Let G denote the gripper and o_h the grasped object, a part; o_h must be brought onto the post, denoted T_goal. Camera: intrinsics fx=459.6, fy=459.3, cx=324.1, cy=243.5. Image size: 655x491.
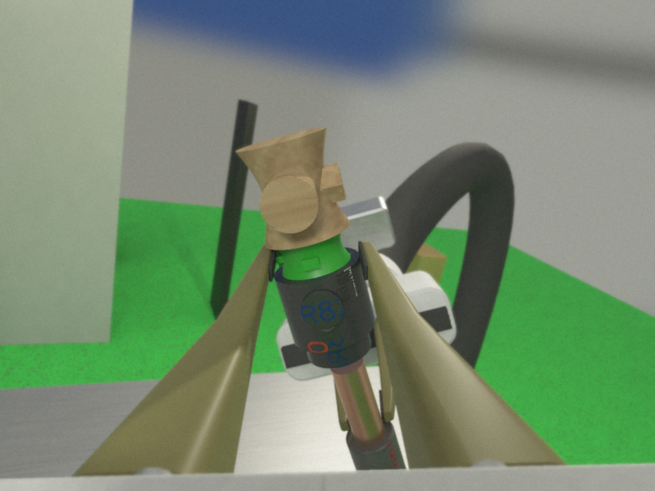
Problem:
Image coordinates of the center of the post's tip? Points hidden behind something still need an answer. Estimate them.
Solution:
[346, 363]
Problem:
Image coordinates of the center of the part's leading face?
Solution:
[340, 349]
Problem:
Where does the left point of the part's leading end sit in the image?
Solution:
[309, 358]
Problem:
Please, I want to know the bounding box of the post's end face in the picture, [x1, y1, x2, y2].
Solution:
[330, 352, 363, 374]
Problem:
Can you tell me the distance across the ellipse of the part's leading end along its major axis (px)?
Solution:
64 px
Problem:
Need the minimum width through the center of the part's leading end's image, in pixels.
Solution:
33 px
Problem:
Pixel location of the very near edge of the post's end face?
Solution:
[349, 373]
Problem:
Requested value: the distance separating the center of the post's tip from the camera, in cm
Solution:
16.5 cm
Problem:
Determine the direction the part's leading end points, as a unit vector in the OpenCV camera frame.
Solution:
[0.25, 0.92, 0.30]
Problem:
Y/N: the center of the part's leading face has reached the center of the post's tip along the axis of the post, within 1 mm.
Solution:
no
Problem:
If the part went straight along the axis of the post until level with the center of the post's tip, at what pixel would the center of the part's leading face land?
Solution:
[347, 371]
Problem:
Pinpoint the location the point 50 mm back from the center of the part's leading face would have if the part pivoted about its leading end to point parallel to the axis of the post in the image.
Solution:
[294, 210]
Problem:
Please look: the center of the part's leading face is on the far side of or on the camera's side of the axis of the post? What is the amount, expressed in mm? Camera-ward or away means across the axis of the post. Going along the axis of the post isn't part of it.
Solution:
camera's side, 4.5 mm
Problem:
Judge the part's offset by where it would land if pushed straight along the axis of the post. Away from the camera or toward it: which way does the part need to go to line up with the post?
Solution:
away
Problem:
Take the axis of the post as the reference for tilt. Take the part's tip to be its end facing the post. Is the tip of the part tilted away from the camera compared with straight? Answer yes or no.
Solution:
no
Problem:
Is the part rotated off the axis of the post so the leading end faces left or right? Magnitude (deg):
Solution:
left, 2.3°
